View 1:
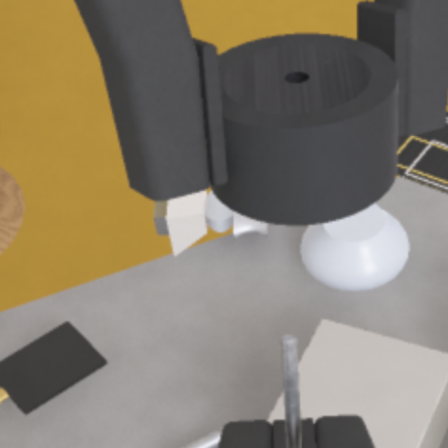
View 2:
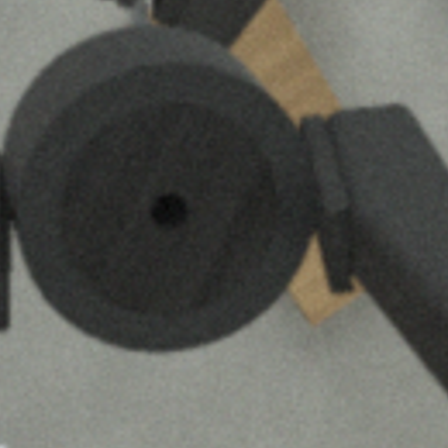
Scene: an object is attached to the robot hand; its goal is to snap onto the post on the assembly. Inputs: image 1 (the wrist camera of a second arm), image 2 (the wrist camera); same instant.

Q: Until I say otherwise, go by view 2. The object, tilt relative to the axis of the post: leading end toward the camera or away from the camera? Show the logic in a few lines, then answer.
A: If it were straight, the object would be seen about 26° from end-on
It's seen about 20° from end-on
Its rear end leans 26 - 20 = 6° toward the camera, so its leading end points away from the camera
So: Away

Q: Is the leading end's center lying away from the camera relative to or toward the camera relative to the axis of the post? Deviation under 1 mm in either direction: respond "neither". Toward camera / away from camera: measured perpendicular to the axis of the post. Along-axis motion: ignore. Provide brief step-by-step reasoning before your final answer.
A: View 2: leading end at [141, 160], post at [148, 70]
View 1: leading end at [302, 174], post at [288, 337]
Let g be the gap along the axis, d the offset away from view 2's camera, and s the offset to the right in view 2
s ≈ -2.6 mm
In view 2 it looks 9.5 mm out along the axis: 0.4 g + 0.92 d + 0.01 s = 9.5
In view 1 it looks 26.5 mm out along the axis: 0.86 g + 0.42 d - 0.3 s = 26.5
Solving: g = 31.5 mm, d = -3.4 mm
So: Toward

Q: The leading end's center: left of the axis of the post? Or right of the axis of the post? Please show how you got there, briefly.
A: Leading end at [141, 160], post at [148, 70]
Gap along the axis ≈ 31.4 mm
Pushed straight on, it lands at [124, 51]
Its miss has a component of 20.6 px left
Scale that way ≈ 8.01 px/mm
Offset = 20.6 / 8.01 = 2.6 mm
So: Left

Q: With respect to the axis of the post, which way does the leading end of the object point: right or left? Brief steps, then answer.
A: Leading end at [141, 160]
10 mm back along its center line: [157, 189]
If it were straight, that would be at [148, 202]
The difference has a component of 11.1 px right
At about 9.6 px/mm, that's 11.1 / 9.6 = 1.2 mm
Its rear end leans asin(1.2 / 10) = 7° that way, so its leading end points left
So: Left
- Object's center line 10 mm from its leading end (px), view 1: [299, 119]
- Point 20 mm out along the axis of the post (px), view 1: [282, 237]
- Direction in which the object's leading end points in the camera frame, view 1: [0.05, 0.71, 0.70]
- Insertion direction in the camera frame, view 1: [0.04, 0.82, 0.57]
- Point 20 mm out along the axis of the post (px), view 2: [161, 138]
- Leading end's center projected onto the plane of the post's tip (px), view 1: [310, 338]
